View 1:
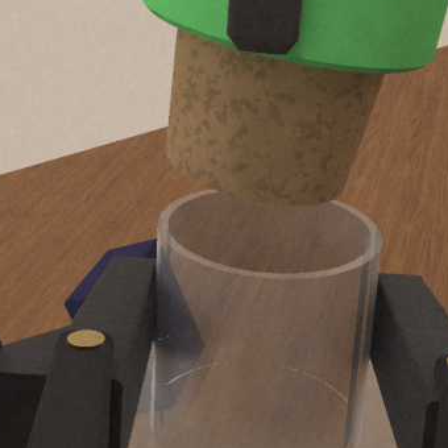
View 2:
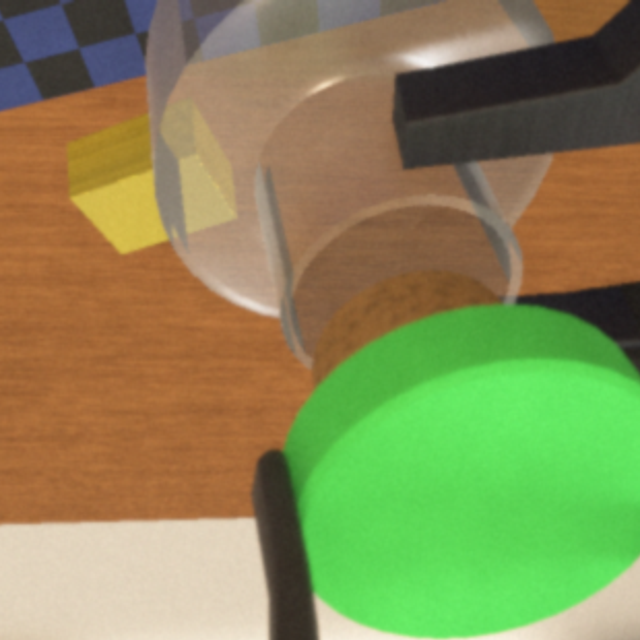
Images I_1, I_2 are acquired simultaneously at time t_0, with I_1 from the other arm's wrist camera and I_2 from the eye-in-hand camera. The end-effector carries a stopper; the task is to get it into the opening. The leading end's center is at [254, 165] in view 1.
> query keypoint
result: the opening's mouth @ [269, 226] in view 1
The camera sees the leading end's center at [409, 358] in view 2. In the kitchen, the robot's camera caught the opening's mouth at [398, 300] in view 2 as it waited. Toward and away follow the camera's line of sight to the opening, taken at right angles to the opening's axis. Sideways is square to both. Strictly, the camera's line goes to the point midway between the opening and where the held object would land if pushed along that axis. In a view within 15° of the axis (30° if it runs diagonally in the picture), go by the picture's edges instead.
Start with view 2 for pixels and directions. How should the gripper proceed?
Swing the stopper's rear end 3° to the left and 8° away from the viewer, pivoting on its leading end. Shift the stopper 1.2 mm to the right and 2.7 mm toward the viewer. Then slide it straight in.
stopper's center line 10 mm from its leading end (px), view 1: [268, 106]
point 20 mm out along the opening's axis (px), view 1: [277, 107]
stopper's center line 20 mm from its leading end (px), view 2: [446, 441]
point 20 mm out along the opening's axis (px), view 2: [429, 389]
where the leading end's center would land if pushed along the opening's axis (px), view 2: [395, 315]
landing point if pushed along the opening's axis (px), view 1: [251, 224]
